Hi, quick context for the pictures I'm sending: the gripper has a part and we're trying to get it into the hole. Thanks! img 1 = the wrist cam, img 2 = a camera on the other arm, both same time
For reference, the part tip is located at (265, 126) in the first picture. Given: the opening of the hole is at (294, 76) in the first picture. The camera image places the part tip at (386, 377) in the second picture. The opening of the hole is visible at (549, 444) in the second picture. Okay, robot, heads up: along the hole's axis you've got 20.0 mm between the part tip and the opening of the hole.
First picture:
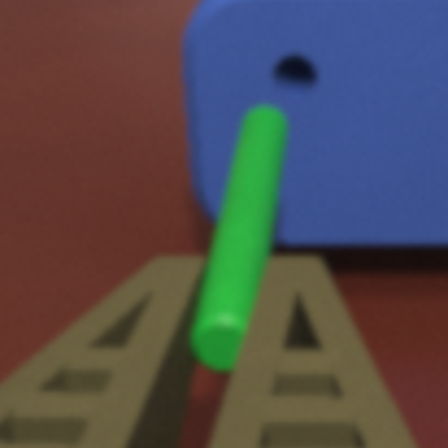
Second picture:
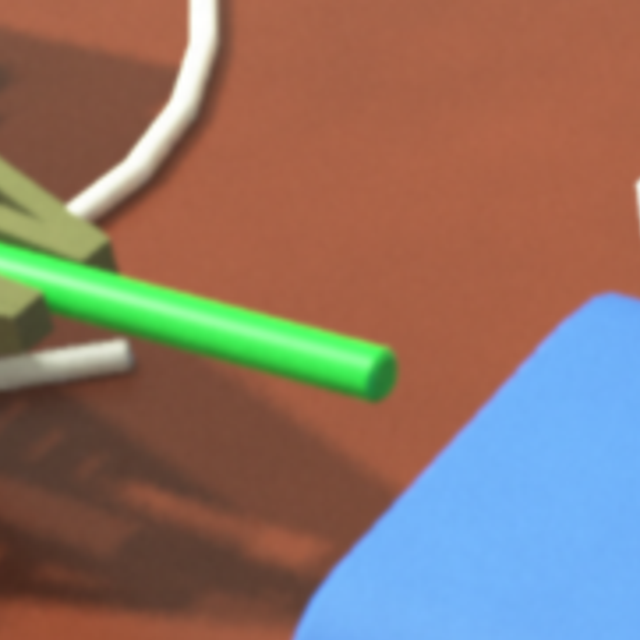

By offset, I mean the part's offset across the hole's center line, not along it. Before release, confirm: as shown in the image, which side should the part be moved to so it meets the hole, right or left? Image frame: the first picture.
Right

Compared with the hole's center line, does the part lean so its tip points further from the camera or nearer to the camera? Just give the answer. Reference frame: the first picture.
Further

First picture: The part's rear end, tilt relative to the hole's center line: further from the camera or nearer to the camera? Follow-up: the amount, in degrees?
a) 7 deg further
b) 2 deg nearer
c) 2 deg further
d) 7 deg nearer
b

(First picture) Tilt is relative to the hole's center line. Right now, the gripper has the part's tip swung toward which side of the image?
Left

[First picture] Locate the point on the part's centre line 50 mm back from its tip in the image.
(226, 329)

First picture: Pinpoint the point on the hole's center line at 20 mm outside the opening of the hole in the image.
(278, 133)

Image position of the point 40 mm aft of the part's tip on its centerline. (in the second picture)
(68, 290)

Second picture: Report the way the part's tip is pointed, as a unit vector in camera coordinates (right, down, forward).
[0.91, 0.19, -0.38]

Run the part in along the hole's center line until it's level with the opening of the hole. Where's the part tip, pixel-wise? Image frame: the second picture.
(556, 427)

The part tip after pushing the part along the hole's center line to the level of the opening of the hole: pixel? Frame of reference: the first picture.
(283, 69)
